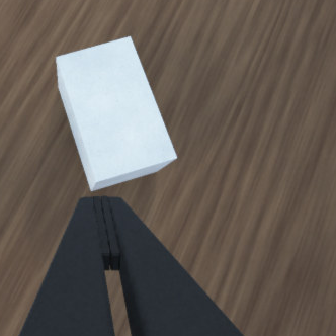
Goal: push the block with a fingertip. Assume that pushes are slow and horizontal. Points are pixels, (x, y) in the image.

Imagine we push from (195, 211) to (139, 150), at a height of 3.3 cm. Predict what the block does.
It slides along with almost no turn.
